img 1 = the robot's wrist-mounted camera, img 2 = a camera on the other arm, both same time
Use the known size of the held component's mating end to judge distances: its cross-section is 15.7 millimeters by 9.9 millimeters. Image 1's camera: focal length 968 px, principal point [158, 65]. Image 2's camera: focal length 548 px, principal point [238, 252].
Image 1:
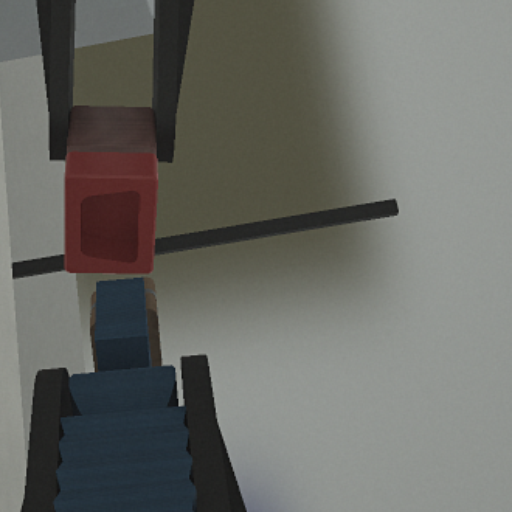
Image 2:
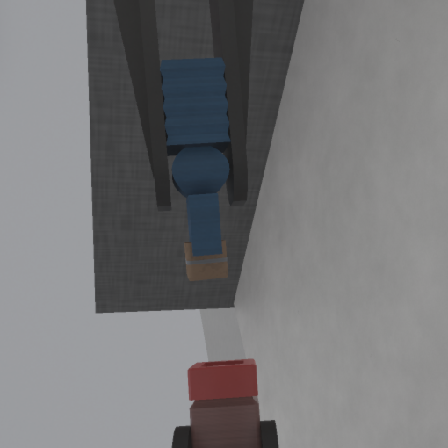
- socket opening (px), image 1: [110, 227]
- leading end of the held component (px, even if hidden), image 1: [126, 321]
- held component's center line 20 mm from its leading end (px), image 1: [128, 407]
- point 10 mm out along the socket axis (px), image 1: [109, 266]
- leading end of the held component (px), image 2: [207, 277]
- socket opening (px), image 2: [223, 363]
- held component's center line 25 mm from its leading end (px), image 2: [199, 178]
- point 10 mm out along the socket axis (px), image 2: [220, 322]
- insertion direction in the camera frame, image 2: [0.07, 0.99, -0.13]
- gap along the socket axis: 21.7 mm
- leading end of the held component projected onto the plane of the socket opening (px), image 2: [212, 363]
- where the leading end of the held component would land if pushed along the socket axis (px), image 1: [126, 230]

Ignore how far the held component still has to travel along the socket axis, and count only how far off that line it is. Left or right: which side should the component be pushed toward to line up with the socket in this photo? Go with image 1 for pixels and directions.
left

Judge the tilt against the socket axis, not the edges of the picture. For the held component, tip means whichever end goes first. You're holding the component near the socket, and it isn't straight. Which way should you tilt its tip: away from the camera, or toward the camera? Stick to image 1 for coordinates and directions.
toward

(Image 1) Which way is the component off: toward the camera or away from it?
Away from the camera, 0.7 mm.

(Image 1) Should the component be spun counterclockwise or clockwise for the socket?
Clockwise
